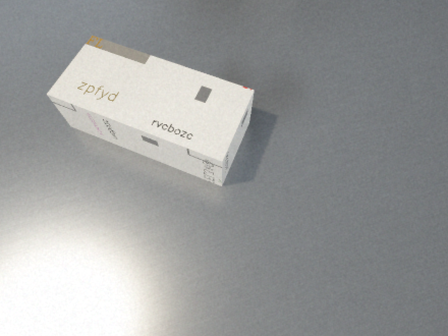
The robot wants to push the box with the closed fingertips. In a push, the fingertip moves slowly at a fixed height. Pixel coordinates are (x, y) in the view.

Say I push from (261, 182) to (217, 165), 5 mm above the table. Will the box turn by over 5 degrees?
No
